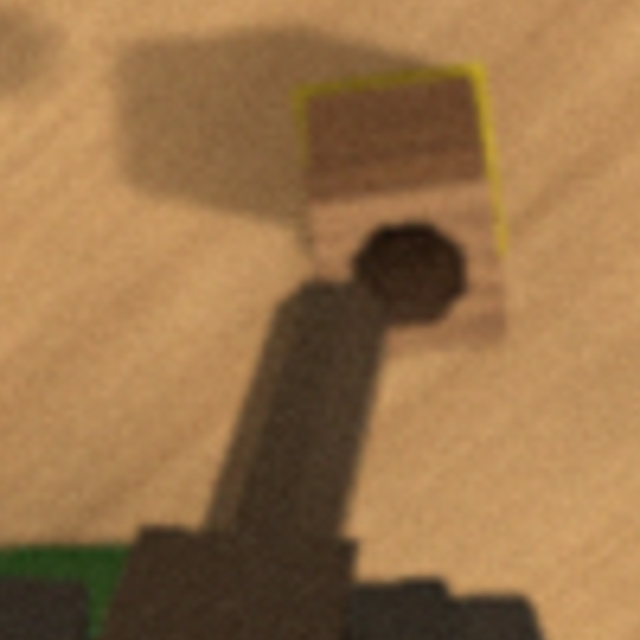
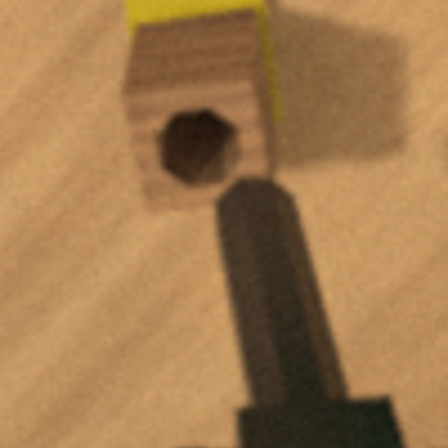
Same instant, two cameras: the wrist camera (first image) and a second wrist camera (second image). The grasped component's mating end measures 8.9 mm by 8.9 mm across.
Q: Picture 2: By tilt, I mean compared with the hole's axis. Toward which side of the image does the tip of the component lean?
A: Left
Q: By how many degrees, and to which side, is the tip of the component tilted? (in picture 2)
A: 7° to the left
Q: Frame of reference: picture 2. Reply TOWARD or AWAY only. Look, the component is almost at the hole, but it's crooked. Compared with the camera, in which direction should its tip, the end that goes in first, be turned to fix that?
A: AWAY
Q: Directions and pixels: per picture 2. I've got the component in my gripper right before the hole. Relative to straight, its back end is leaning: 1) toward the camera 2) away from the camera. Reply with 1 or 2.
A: 2
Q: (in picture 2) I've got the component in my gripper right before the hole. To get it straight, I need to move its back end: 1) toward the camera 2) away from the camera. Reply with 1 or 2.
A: 1
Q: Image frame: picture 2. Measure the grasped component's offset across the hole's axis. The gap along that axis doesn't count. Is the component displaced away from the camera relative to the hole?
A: Yes
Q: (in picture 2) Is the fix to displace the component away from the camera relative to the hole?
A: No
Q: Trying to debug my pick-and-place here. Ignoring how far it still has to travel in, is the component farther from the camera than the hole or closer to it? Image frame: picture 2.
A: Farther
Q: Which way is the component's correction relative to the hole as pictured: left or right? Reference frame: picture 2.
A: Left
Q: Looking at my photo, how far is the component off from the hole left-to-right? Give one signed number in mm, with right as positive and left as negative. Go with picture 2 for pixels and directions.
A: +7 mm
